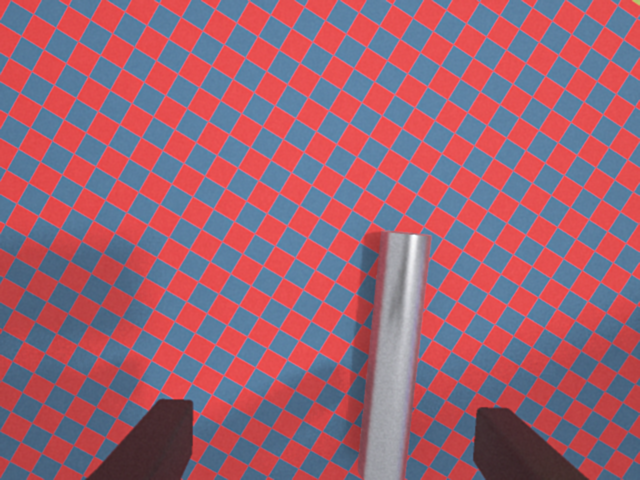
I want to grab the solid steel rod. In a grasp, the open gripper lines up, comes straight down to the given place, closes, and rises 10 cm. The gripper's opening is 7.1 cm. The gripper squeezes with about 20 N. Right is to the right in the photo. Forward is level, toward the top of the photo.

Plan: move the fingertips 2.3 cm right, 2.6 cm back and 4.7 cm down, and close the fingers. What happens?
The fingers miss it, and close on air.

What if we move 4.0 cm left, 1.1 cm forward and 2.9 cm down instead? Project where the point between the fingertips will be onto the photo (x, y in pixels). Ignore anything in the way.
(199, 350)
